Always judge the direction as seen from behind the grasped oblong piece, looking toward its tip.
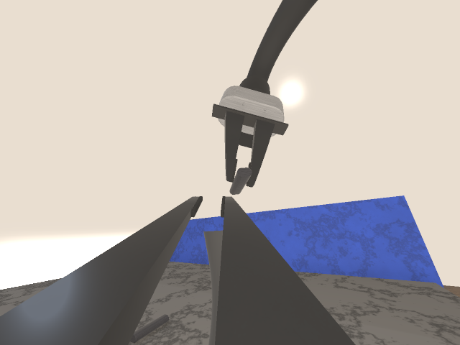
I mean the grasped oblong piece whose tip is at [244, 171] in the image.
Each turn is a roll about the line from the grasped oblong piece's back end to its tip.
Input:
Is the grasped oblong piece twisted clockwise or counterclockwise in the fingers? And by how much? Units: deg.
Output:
clockwise, 19°
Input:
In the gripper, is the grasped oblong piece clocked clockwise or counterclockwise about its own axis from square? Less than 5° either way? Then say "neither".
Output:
clockwise
